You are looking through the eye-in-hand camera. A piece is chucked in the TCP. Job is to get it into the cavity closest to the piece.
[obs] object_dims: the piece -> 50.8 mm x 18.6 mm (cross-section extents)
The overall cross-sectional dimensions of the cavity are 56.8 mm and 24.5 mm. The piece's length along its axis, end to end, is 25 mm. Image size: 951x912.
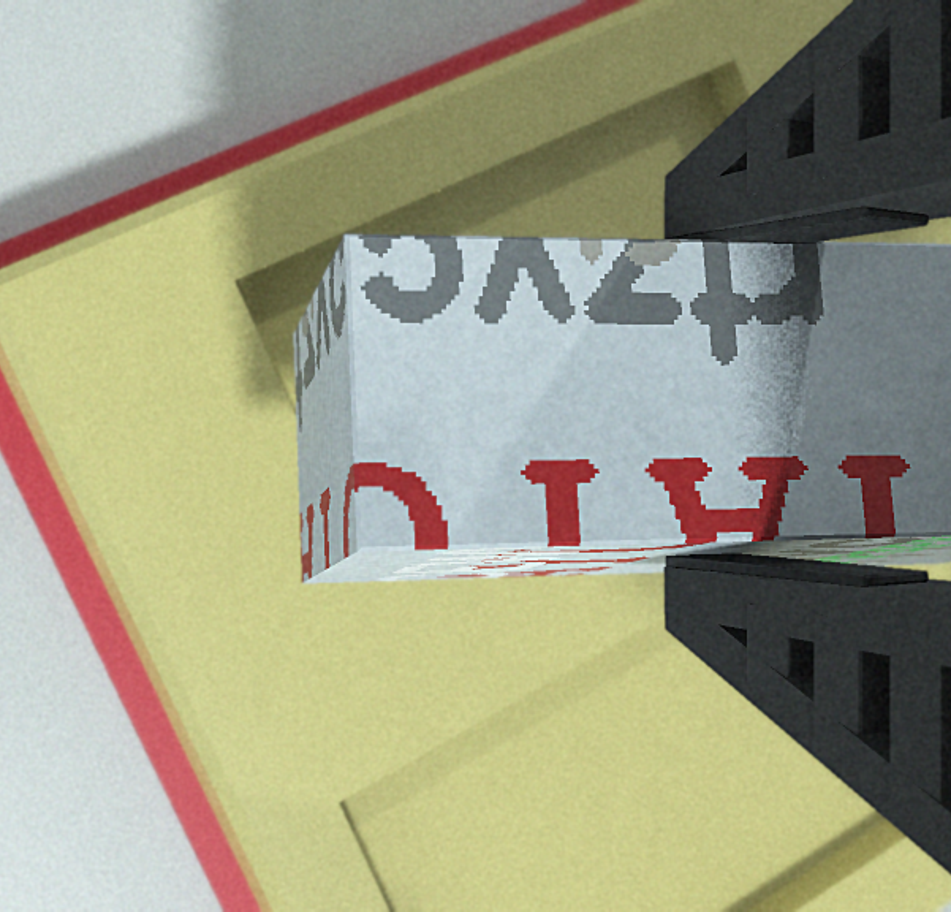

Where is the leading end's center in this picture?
(625, 453)

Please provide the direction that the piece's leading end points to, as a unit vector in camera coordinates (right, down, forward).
[-0.19, 0.17, 0.97]

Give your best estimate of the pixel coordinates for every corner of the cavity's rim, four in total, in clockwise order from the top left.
(234, 280), (734, 59), (822, 282), (345, 525)

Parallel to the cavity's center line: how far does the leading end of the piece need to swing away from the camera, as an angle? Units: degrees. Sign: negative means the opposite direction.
-6

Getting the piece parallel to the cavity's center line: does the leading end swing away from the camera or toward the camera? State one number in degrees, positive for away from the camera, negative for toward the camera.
-6

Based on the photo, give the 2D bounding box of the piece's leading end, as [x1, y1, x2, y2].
[293, 334, 937, 583]

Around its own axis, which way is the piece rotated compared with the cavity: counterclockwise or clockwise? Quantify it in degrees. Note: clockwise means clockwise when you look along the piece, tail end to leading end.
25 degrees clockwise

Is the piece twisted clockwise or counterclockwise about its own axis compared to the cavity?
Clockwise

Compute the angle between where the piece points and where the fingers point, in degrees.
24

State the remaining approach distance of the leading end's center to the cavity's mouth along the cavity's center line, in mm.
28.0 mm

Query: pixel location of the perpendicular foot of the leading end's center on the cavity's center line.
(698, 245)

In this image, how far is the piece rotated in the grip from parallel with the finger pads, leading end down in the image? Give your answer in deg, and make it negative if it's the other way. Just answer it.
+10

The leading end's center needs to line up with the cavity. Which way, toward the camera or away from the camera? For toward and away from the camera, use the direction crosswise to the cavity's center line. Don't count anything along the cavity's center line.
Away

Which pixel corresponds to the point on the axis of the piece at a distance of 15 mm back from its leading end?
(700, 417)

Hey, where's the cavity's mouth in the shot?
(549, 281)

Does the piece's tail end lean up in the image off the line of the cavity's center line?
Yes

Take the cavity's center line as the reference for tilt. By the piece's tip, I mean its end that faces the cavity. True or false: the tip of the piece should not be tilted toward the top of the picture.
False

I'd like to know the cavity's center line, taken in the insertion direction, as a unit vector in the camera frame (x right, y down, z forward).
[-0.32, 0.00, 0.95]

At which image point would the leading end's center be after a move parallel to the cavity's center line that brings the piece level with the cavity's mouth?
(487, 450)

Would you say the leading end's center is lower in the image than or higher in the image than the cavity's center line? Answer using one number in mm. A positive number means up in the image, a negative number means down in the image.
-15.3

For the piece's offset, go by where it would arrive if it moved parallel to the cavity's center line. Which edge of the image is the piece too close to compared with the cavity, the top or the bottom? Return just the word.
bottom

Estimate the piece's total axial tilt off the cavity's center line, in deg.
12
